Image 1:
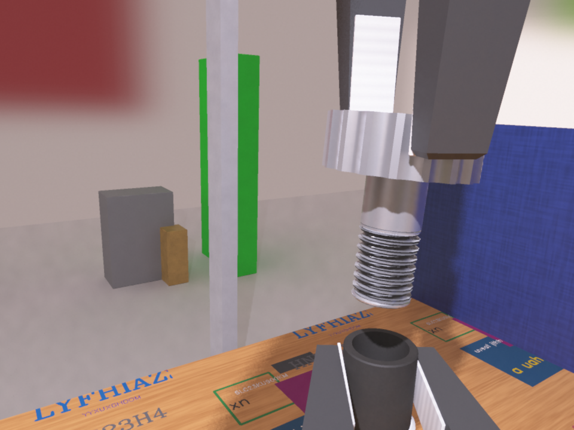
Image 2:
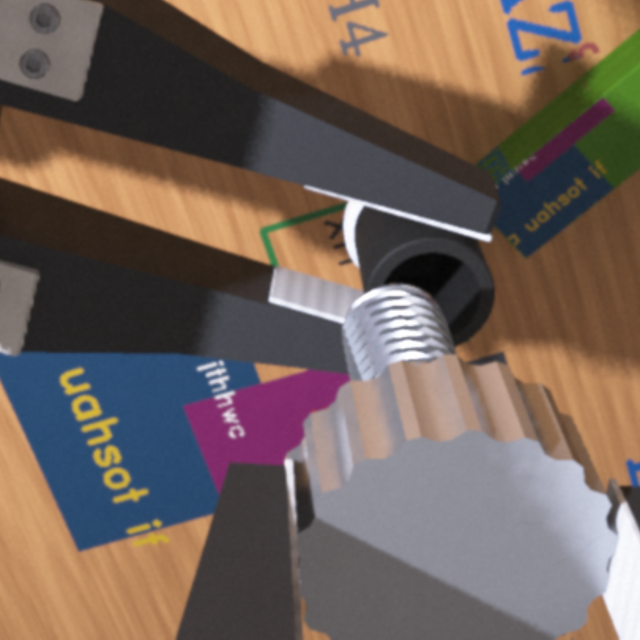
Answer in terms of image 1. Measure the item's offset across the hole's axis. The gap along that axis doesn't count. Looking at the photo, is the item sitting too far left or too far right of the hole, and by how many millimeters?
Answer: Too far left, 1.2 mm

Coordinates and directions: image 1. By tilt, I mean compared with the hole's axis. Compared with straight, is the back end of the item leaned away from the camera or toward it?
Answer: Away from the camera

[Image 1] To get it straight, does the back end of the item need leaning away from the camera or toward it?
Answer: Toward the camera

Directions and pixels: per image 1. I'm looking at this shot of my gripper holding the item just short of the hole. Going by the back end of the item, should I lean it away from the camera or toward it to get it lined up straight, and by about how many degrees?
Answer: Toward the camera, 4°

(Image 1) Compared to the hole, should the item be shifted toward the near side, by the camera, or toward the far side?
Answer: Toward the far side, 10.9 mm.

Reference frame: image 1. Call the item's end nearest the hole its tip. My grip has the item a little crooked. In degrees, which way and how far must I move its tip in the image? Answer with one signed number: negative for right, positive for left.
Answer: -3°

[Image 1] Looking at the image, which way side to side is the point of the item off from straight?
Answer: Left
